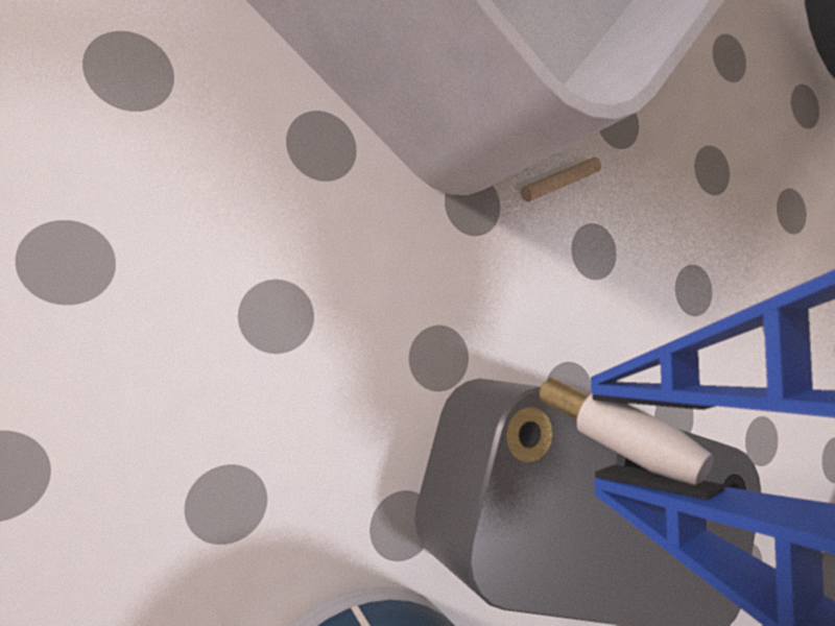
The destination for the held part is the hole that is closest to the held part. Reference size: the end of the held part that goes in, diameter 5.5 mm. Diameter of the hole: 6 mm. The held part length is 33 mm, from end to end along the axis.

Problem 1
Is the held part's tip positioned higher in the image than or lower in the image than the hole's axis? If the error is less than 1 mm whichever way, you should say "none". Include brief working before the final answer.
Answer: Leading end at [545, 388], hole at [529, 434]
Gap along the axis ≈ 7.1 mm
Pushed straight in, it lands at [525, 385]
Its miss has a component of 47.4 px up in the image
Scale that way ≈ 4.6 px/mm
Offset = 47.4 / 4.6 = 10.3 mm
Final answer: higher
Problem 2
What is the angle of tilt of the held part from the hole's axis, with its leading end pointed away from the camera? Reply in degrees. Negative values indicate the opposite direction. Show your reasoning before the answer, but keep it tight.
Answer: If it were straight, the held part would be seen about 37° from end-on
It's seen about 60° from end-on
Its tail end leans 60 - 37 = 23° away from the camera, so its leading end points toward the camera
Final answer: -23
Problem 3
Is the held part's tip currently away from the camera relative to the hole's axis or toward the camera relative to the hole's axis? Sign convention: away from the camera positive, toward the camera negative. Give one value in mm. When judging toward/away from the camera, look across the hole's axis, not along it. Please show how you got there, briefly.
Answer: Leading end at [545, 388], hole at [529, 434]
Gap along the axis ≈ 7.1 mm
Pushed straight in, it lands at [525, 385]
Its miss has a component of 12.4 px toward the camera
Scale that way ≈ 3.82 px/mm
Offset = 12.4 / 3.82 = 3.2 mm
Final answer: -3.2
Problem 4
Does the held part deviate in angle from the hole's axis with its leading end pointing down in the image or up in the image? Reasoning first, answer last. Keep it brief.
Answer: Leading end at [545, 388]
30 mm back along its center line: [688, 462]
If it were straight, that would be at [663, 404]
The difference has a component of 50.9 px down in the image
At about 6.25 px/mm, that's 50.9 / 6.25 = 8.1 mm
Its tail end leans asin(8.1 / 30) = 16° that way, so its leading end points up in the image
Final answer: up
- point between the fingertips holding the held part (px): [602, 433]
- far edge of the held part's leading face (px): [550, 388]
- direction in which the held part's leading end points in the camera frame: [-0.63, -0.31, 0.71]
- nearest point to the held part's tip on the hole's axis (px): [549, 440]
